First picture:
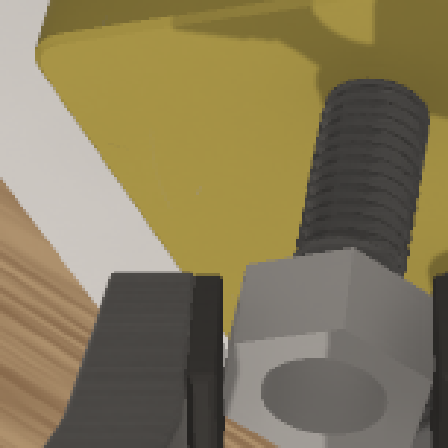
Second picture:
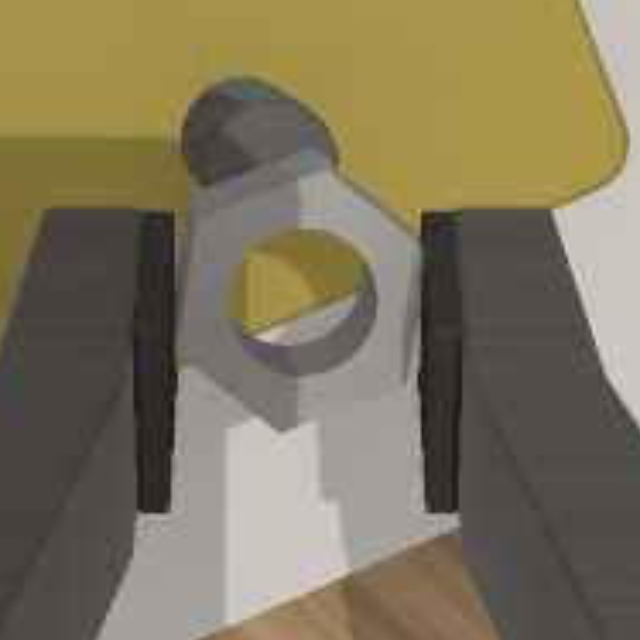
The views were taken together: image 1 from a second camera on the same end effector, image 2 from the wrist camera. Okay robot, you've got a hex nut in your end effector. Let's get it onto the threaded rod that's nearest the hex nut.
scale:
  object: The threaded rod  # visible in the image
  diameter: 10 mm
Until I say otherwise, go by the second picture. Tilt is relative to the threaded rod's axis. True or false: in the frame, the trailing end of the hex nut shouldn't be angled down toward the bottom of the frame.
True

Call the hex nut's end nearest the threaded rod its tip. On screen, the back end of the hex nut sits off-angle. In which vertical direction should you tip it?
Up

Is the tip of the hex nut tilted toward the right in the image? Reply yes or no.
yes

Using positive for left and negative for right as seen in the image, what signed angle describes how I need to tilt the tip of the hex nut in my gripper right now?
2.3°

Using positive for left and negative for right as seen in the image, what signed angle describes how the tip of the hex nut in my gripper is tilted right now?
-2.3°

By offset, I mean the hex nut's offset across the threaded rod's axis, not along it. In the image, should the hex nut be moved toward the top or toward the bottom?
Top

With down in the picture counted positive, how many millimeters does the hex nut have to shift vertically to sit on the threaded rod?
-6.7 mm

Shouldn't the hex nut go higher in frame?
Yes
